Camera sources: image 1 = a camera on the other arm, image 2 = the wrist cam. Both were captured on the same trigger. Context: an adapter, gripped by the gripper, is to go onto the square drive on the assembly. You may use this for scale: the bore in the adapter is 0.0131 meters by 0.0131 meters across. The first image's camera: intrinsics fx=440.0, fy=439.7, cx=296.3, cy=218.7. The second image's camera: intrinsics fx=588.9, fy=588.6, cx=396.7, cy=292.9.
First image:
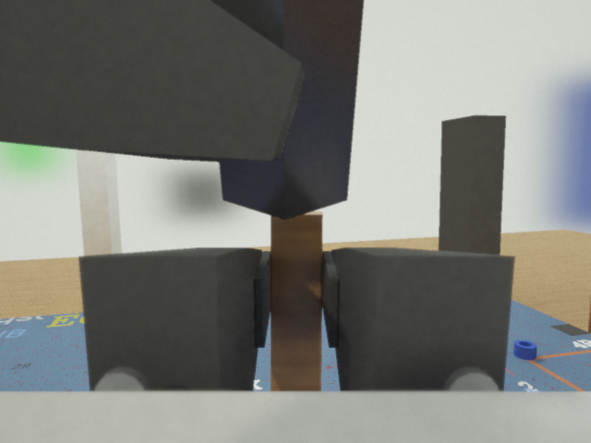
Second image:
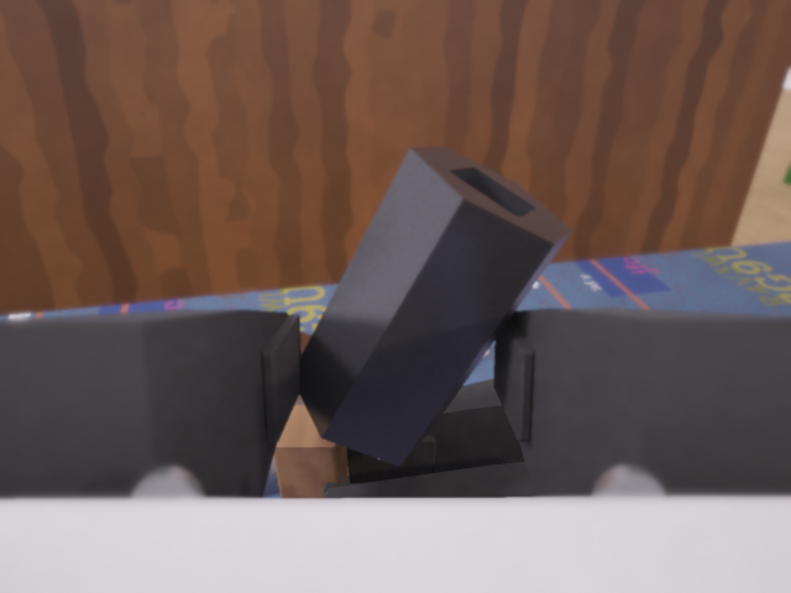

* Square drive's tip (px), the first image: (297, 212)
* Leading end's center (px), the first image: (285, 184)
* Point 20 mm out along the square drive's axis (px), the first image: (298, 133)
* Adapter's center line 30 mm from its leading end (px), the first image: (284, 44)
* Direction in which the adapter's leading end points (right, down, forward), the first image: [-0.01, 0.83, 0.55]
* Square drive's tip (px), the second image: (308, 425)
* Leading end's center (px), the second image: (362, 404)
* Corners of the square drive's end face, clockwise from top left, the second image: (284, 404), (343, 405), (335, 447), (270, 446)
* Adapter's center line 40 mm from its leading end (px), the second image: (466, 235)
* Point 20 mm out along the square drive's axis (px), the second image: (297, 344)
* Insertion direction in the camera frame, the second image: [0.03, 0.87, 0.48]
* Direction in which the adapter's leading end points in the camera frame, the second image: [-0.46, 0.78, 0.42]
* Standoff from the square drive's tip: 7.3 mm
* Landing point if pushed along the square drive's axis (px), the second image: (364, 433)
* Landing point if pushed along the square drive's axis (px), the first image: (285, 216)
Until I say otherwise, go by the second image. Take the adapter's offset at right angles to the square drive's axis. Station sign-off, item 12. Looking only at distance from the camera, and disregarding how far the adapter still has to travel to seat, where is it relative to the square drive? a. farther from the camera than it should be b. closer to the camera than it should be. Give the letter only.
b
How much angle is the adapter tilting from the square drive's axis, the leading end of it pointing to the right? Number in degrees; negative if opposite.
-29
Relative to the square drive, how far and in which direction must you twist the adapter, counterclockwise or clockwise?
Twist it 26° counterclockwise.
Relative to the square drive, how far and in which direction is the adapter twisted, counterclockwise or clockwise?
It's twisted 26° clockwise.
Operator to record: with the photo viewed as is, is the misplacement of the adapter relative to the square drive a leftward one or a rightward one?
Rightward
